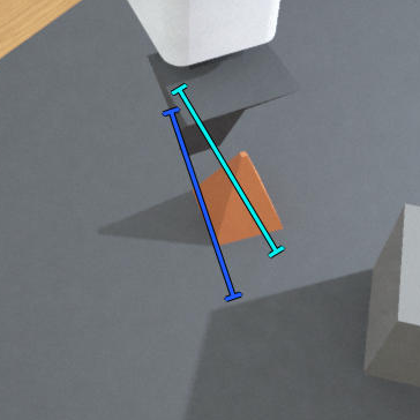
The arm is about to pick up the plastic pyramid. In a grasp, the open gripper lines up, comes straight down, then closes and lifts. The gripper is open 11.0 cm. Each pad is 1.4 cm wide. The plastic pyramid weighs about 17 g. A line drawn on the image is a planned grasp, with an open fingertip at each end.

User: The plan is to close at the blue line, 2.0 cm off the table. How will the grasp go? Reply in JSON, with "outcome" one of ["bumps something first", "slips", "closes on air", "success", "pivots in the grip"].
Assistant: {"outcome": "closes on air"}
